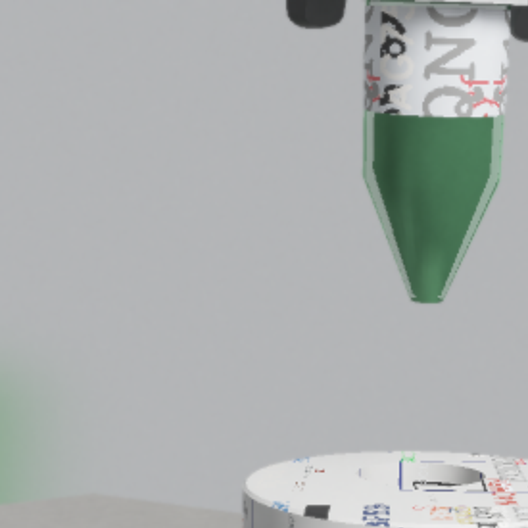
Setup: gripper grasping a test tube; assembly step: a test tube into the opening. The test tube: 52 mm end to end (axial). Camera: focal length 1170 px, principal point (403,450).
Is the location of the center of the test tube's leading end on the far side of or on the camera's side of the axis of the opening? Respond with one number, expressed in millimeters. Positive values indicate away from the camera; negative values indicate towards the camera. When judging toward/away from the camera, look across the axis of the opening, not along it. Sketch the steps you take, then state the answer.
Tip at (426,299), opening at (420,474)
Gap along the axis ≈ 25.7 mm
Pushed straight in, it lands at (421,480)
Its miss has a component of 6.5 px towards the camera
Scale that way ≈ 1.31 px/mm
Offset = 6.5 / 1.31 = 5.0 mm
So: -5.0

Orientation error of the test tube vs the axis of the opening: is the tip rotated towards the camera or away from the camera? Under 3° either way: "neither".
Away

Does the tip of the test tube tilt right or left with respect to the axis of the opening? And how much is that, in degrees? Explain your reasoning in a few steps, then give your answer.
Tip at (426,299)
30 mm back along its center line: (435,74)
If it were straight, that would be at (432,76)
The difference has a component of 2.6 px right
At about 7.52 px/mm, that's 2.6 / 7.52 = 0.3 mm
Its back end leans asin(0.3 / 30) = 1° that way, so its tip points left
So: 1° left

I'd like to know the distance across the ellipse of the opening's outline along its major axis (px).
129

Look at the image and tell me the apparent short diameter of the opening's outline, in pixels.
24

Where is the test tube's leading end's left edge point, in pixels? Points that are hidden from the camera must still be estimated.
(410,299)

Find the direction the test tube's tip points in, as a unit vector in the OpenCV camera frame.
[-0.03, 0.94, 0.35]
